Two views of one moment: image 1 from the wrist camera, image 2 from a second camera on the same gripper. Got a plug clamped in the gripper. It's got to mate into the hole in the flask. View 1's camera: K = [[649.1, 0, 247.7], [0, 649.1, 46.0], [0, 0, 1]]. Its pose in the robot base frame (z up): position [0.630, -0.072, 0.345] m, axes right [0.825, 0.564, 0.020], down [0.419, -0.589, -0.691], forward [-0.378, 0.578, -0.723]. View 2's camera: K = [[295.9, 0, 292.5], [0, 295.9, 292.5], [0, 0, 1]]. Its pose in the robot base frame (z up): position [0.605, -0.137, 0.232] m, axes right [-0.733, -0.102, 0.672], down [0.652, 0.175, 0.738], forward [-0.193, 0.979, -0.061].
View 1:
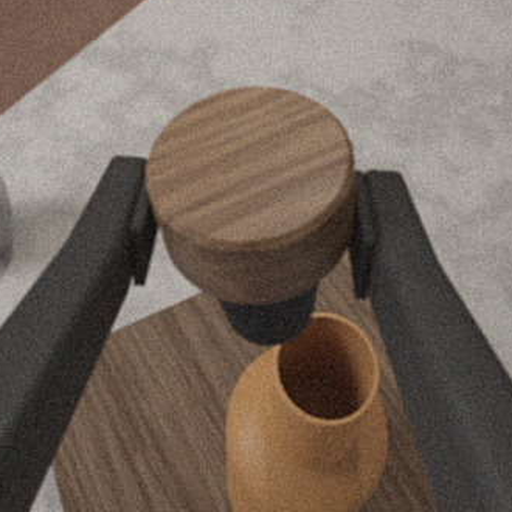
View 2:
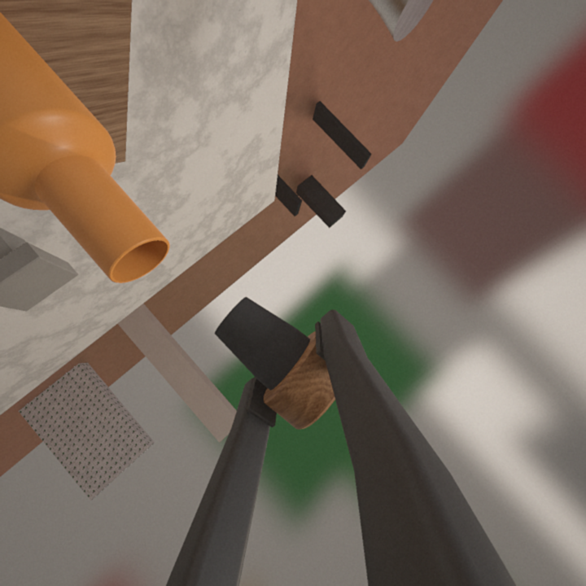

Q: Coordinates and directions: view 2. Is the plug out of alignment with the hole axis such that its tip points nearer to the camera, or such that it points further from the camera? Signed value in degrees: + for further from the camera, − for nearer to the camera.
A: -1
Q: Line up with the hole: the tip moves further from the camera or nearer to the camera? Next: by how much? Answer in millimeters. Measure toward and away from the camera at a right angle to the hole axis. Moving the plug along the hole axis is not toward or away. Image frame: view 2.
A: 11 mm further
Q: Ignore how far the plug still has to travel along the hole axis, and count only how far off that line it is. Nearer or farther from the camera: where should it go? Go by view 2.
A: farther
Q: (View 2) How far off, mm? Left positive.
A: -12 mm
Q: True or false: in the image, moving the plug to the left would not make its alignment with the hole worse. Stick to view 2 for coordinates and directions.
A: True
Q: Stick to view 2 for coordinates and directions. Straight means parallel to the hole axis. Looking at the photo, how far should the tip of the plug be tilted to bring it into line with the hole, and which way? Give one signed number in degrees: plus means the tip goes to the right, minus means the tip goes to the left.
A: 9°
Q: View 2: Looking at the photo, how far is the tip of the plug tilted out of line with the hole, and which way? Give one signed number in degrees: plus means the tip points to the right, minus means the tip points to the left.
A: -9°
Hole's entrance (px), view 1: (325, 365)
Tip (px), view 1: (269, 301)
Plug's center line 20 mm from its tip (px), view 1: (261, 245)
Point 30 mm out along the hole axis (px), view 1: (340, 319)
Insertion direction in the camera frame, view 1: [-0.02, 0.69, 0.72]
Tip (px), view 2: (230, 315)
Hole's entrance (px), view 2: (141, 261)
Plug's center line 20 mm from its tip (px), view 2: (272, 348)
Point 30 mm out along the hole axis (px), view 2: (189, 315)
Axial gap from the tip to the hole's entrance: 42 mm
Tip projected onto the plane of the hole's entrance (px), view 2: (158, 233)
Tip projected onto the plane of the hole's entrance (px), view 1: (262, 370)
